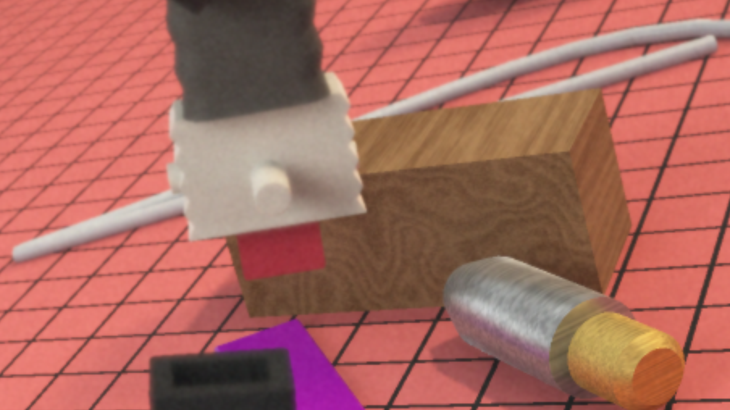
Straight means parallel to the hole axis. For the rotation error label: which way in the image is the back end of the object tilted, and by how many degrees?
Left, 5°
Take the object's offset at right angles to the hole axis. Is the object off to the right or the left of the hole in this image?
The right
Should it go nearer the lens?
Yes
